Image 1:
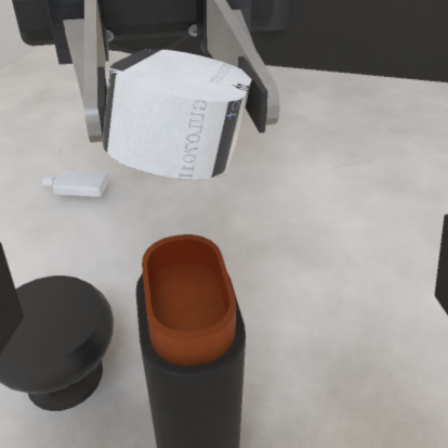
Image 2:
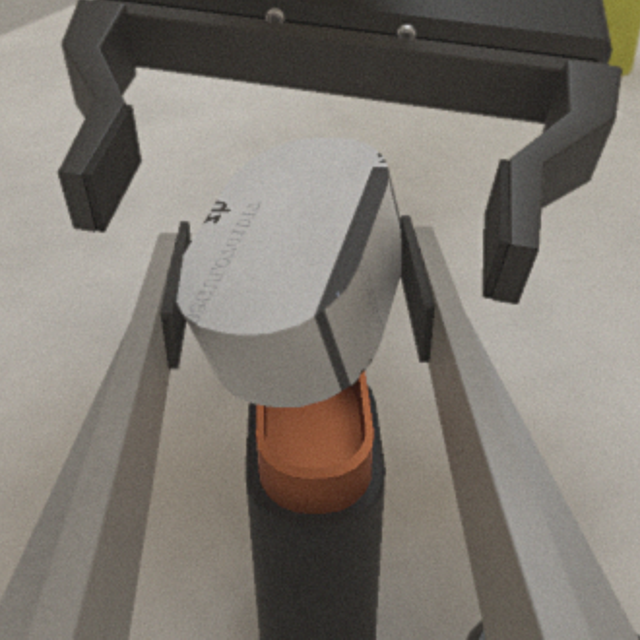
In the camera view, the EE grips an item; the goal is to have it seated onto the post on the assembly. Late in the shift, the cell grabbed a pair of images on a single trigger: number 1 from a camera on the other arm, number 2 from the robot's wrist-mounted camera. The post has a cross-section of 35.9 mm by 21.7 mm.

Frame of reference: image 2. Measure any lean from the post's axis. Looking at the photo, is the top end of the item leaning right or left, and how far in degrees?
Left, 13°
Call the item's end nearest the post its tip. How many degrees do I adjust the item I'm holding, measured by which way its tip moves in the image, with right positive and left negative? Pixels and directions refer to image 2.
-13°
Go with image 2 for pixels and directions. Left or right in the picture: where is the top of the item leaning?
Left
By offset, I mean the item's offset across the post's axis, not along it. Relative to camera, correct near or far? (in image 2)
Far
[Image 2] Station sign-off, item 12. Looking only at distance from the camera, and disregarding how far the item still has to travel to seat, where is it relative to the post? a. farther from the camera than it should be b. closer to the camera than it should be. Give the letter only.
b
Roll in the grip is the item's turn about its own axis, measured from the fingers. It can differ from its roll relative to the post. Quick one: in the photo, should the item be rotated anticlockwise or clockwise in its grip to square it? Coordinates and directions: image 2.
It should be rotated anticlockwise in its grip.
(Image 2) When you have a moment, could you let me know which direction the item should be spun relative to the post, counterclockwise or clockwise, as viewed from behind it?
Counterclockwise
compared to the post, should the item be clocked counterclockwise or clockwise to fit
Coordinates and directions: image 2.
counterclockwise
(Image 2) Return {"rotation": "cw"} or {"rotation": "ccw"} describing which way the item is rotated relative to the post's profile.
{"rotation": "cw"}
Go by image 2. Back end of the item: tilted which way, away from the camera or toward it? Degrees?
Toward the camera, 7°
